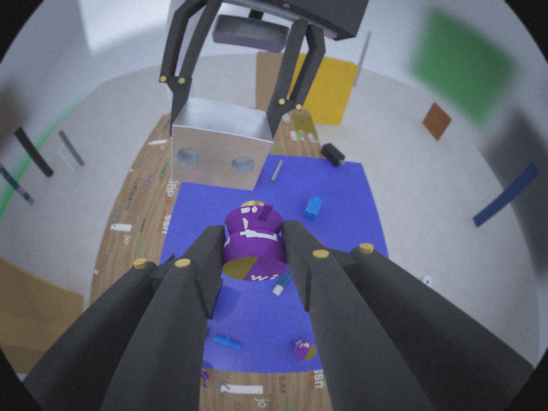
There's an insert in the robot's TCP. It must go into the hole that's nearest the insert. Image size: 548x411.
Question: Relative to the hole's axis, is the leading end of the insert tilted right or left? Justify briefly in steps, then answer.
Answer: Leading end at [253, 210]
30 mm back along its center line: [254, 261]
If it were straight, that would be at [259, 262]
The difference has a component of 4.9 px left
At about 2.18 px/mm, that's 4.9 / 2.18 = 2.2 mm
Its rear end leans asin(2.2 / 30) = 4° that way, so its leading end points right
So: Right
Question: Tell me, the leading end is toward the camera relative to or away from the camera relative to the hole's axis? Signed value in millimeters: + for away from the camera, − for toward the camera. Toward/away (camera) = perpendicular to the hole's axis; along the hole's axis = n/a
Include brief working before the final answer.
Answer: Leading end at [253, 210], hole at [242, 165]
Gap along the axis ≈ 47.8 mm
Pushed straight in, it lands at [249, 157]
Its miss has a component of 7.6 px toward the camera
Scale that way ≈ 1.07 px/mm
Offset = 7.6 / 1.07 = 7.1 mm
So: -7.1
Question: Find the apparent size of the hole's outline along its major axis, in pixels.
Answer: 23 px
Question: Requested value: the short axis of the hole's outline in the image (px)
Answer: 18 px
